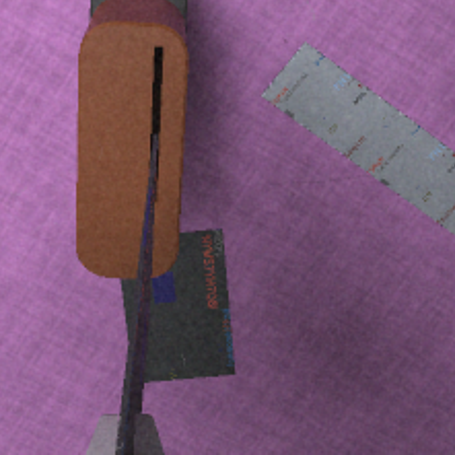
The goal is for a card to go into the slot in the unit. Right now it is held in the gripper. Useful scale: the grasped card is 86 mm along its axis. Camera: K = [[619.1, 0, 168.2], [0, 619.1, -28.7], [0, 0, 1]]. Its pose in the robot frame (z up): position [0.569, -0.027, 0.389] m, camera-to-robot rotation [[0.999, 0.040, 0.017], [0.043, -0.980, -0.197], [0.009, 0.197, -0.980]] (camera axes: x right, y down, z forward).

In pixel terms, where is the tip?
(152, 227)
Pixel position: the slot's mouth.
(155, 126)
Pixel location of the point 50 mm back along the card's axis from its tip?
(133, 415)
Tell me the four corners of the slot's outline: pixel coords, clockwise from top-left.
(154, 45), (163, 46), (157, 202), (148, 202)
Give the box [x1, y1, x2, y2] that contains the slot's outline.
[148, 45, 163, 202]
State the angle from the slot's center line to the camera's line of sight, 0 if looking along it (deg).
25°
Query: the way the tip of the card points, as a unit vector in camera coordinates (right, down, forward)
[0.04, -0.28, 0.96]
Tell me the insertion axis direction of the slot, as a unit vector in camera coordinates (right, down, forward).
[-0.01, -0.20, 0.98]
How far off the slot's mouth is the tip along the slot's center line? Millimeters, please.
50.1 mm
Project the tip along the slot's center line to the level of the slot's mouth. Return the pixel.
(154, 138)
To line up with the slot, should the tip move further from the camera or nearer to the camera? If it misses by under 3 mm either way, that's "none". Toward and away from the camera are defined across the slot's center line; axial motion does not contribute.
Nearer
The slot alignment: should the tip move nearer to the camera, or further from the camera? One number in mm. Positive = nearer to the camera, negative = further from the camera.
4.2
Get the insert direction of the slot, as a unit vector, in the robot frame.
[0.00, 0.00, -1.00]
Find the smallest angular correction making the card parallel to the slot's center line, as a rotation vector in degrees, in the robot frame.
[-5, 3, 0]
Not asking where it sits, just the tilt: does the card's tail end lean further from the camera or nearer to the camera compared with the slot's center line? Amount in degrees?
Further, 5°
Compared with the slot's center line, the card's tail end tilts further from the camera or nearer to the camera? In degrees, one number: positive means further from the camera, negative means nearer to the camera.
5
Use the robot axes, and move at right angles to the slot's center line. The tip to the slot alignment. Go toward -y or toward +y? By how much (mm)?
+y, 4.2 mm
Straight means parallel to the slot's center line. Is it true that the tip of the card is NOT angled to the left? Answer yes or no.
yes
